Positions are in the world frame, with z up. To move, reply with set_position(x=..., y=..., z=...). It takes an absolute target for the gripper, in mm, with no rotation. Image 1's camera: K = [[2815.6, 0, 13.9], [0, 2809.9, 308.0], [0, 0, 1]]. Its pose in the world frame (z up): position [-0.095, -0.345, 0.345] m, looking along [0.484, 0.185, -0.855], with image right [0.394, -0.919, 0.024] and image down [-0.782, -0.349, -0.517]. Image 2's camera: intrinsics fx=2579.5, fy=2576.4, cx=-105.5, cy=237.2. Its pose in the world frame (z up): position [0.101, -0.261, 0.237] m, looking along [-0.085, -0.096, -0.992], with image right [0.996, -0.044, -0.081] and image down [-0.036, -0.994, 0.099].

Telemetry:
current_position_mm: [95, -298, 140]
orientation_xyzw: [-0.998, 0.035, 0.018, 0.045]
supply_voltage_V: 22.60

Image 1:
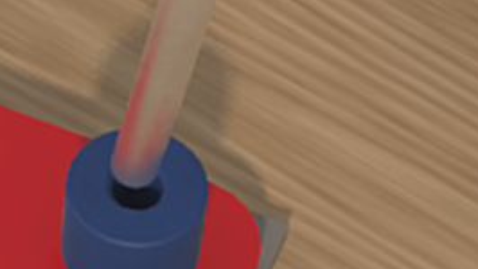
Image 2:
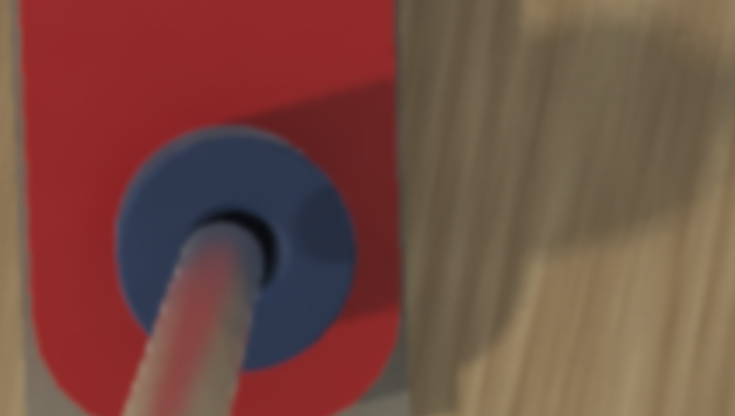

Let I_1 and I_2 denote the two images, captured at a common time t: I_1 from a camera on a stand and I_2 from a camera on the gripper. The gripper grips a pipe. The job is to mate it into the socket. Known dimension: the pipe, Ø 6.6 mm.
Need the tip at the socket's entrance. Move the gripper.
set_position(x=96, y=-298, z=133)
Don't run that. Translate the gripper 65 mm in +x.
set_position(x=160, y=-298, z=140)
